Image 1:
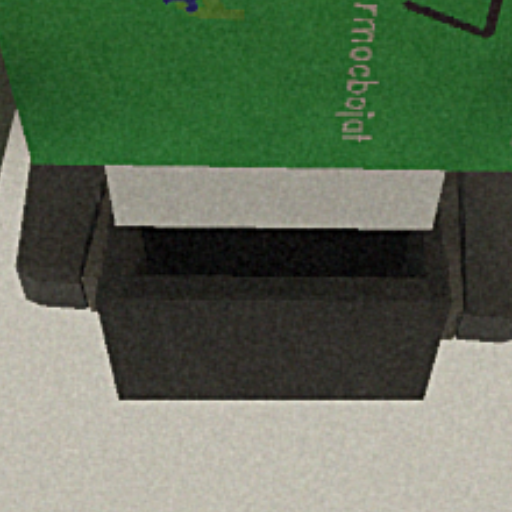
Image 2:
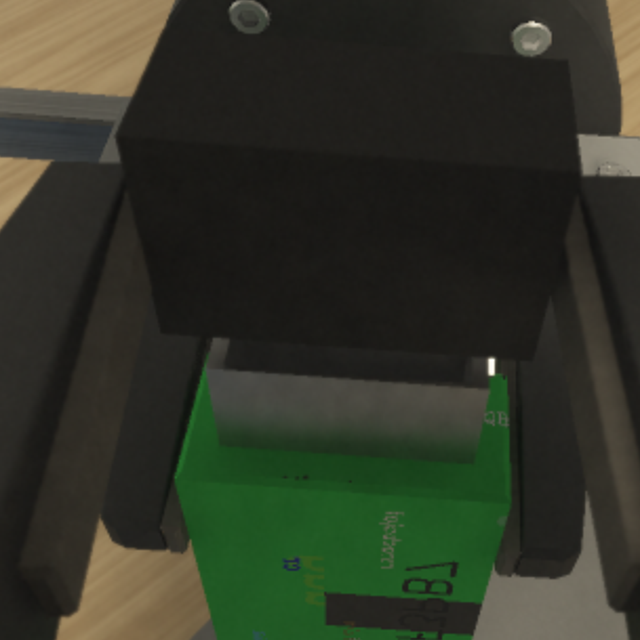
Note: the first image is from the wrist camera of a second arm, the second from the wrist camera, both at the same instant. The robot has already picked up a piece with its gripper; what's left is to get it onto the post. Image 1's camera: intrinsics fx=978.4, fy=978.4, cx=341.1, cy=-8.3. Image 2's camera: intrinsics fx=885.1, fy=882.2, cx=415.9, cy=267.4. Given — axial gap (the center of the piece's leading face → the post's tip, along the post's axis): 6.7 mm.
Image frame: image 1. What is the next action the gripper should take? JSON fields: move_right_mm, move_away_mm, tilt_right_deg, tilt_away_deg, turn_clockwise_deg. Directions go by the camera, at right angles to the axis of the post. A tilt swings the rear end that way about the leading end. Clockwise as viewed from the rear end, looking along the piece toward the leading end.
{"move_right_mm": -0.1, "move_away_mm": -0.1, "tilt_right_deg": 0, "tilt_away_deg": 0, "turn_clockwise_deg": 0}

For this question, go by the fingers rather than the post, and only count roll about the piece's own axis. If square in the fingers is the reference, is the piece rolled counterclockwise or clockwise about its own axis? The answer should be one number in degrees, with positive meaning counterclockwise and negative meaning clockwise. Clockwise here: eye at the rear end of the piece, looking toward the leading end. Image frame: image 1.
-5

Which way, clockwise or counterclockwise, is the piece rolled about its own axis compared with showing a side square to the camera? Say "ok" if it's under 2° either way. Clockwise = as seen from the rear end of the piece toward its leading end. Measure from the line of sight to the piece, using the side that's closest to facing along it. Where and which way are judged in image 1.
ok
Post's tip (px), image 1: (276, 185)
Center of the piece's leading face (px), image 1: (277, 231)
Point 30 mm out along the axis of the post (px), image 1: (271, 362)
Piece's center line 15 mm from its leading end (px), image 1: (274, 320)
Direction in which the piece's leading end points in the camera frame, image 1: [0.06, -0.71, -0.70]
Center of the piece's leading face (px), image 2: (354, 291)
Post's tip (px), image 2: (352, 343)
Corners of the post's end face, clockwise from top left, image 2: (223, 300), (488, 320), (489, 389), (205, 368)
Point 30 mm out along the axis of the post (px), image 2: (357, 25)
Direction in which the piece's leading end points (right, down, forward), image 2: [-0.06, 0.68, 0.73]
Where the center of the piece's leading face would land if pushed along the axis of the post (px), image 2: (353, 344)
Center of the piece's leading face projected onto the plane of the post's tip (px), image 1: (278, 183)
